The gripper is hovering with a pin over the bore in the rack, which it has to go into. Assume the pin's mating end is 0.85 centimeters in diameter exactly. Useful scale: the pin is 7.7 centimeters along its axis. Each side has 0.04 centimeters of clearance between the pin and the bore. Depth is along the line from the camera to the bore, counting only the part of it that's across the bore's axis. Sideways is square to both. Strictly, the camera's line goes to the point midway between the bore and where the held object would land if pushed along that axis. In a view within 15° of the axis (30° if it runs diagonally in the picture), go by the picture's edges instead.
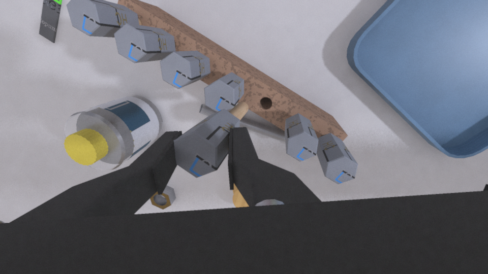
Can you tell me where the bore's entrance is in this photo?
(265, 103)
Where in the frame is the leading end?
(242, 107)
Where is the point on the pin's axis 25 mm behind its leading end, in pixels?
(233, 117)
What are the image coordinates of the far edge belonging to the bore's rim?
(263, 109)
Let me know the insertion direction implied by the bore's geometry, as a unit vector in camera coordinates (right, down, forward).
[0.15, -0.39, 0.91]
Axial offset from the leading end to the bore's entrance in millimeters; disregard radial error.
Hard to tell from nearly end-on: probably 0 to 15 mm. A side view would help.
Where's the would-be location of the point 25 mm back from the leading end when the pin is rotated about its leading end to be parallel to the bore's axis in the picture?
(235, 119)
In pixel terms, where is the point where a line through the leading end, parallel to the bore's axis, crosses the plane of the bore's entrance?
(244, 104)
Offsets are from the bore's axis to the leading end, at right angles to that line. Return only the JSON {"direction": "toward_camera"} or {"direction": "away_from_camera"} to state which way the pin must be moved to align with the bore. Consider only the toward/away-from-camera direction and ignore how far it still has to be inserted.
{"direction": "toward_camera"}
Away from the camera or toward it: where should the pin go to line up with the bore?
Toward it
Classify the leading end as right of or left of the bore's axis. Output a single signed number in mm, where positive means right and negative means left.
-14.1
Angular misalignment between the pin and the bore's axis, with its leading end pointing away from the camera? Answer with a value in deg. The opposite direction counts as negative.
1
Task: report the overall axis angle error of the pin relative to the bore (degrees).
4
